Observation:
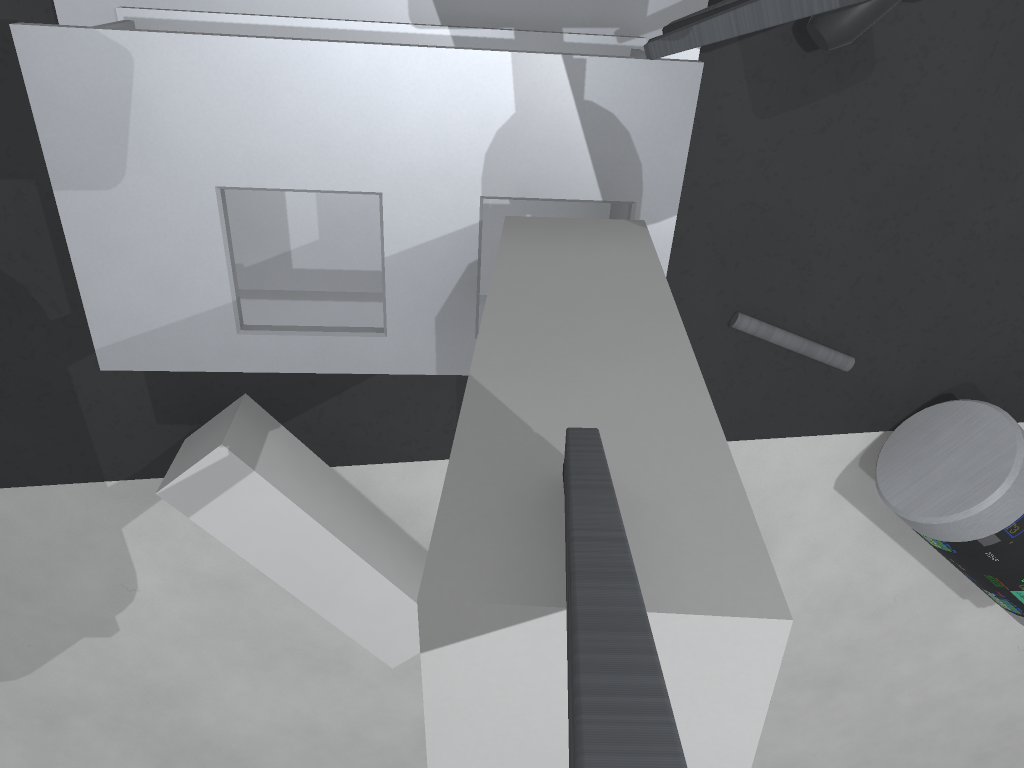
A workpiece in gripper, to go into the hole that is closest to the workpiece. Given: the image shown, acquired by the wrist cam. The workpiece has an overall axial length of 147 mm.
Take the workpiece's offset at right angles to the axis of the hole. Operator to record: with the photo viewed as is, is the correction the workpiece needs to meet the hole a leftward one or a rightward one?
Leftward
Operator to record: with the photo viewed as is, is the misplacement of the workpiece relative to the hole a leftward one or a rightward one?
Rightward
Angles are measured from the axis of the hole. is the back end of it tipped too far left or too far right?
left
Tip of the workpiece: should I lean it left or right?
Left.
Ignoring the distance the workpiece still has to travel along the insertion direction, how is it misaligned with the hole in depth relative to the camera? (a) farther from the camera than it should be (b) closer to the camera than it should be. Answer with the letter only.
a
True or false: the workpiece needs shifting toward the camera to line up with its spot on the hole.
True
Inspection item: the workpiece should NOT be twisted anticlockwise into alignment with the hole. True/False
True
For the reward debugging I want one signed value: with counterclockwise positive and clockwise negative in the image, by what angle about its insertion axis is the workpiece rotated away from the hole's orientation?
2.3°
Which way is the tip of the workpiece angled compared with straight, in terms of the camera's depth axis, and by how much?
Away from the camera, 4.3°
